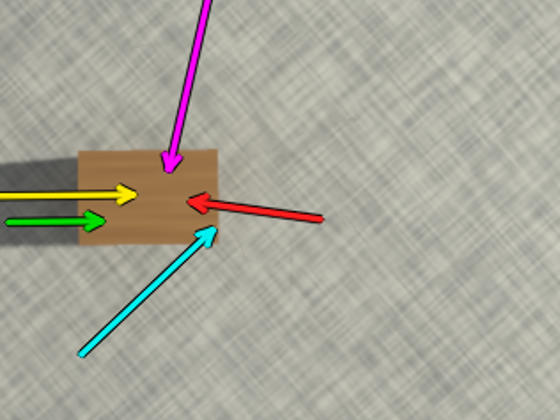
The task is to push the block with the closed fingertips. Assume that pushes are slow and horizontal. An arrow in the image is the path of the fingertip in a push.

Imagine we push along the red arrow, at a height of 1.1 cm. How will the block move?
It slides along with almost no turn.
